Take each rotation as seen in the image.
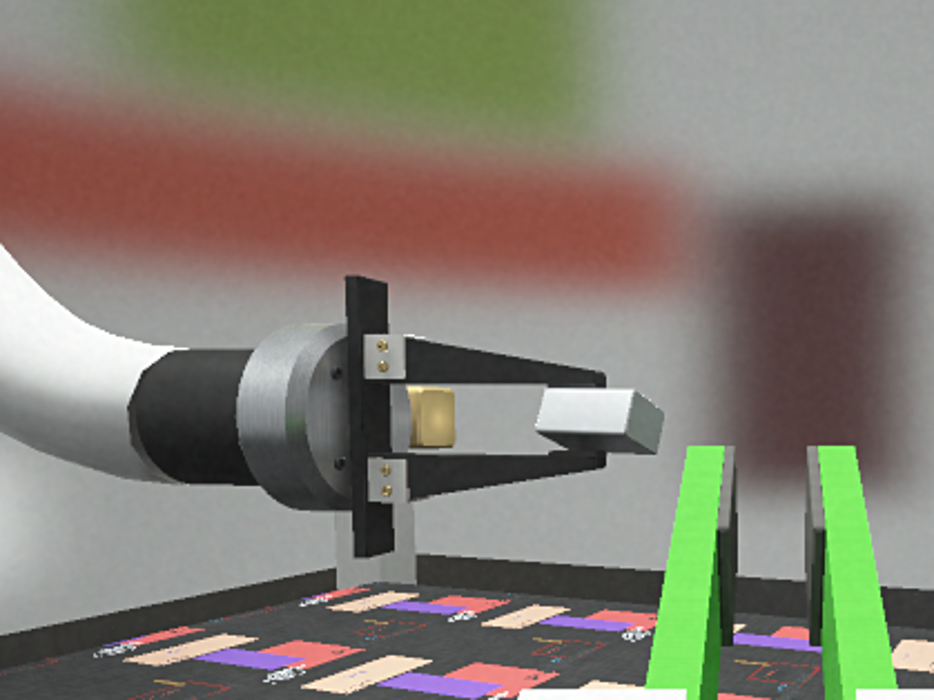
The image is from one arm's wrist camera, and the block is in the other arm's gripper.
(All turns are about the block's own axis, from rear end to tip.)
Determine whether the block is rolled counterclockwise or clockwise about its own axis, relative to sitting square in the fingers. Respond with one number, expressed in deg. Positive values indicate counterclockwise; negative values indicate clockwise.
-20
